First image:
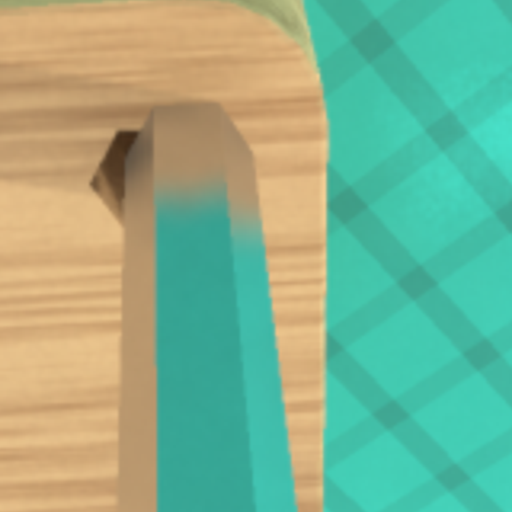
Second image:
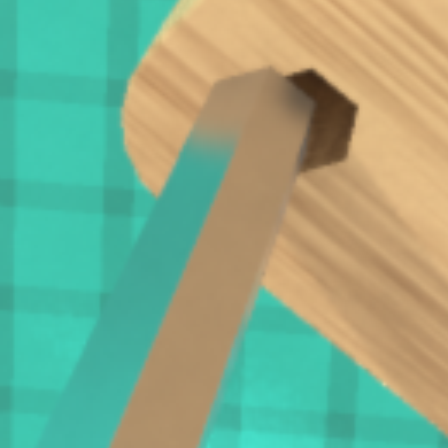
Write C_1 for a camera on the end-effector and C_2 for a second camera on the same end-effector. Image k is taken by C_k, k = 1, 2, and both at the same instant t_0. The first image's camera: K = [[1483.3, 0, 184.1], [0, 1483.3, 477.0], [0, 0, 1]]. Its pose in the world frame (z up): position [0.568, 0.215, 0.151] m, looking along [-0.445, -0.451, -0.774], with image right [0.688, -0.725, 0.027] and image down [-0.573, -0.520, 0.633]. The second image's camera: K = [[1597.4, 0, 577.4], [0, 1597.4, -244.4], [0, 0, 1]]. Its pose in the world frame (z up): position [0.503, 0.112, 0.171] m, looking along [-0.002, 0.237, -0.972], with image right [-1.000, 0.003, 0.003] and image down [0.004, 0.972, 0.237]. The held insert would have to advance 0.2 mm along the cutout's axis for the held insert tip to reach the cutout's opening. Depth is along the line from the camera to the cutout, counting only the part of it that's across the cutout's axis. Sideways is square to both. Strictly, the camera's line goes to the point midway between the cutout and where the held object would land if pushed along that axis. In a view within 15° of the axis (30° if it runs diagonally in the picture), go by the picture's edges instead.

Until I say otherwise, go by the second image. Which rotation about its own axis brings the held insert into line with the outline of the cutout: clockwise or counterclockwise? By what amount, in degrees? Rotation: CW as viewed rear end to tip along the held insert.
0°

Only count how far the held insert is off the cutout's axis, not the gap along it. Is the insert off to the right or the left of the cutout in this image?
The left

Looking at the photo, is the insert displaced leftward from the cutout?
Yes

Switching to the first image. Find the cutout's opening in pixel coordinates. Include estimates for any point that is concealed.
(154, 180)

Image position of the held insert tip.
(189, 156)

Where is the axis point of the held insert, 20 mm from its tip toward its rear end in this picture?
(195, 290)

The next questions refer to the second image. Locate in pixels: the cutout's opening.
(301, 122)

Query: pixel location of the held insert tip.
(260, 118)

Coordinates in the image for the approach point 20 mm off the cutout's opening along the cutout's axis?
(256, 245)

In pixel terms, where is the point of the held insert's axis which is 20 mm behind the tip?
(209, 243)

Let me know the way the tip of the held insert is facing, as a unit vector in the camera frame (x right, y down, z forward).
[0.00, -0.24, 0.97]

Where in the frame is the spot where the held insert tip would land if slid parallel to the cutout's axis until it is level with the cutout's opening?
(260, 117)

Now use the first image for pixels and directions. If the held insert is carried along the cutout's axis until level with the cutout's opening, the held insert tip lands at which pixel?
(189, 155)

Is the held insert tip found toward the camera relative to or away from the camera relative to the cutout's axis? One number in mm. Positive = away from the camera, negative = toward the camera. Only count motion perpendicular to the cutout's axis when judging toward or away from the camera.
-2.1

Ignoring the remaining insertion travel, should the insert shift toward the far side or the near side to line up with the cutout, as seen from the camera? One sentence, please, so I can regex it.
It should shift toward the far side.
